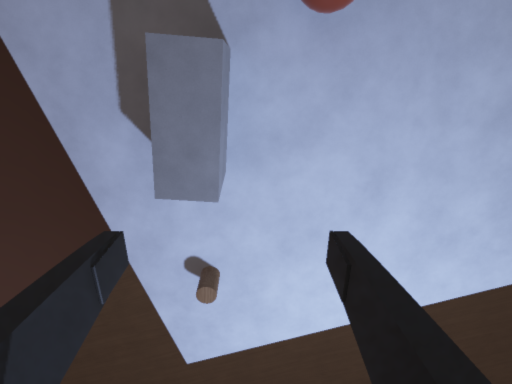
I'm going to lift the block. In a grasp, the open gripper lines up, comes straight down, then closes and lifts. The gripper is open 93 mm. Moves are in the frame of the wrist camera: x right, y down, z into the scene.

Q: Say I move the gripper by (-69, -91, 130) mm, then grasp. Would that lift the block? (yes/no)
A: no

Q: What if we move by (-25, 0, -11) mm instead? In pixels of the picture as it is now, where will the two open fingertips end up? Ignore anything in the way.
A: (55, 252) and (275, 251)

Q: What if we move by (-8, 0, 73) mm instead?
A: (161, 227) and (291, 227)

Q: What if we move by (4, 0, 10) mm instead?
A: (143, 243) and (330, 243)

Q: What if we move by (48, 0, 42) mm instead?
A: (237, 234) and (389, 233)
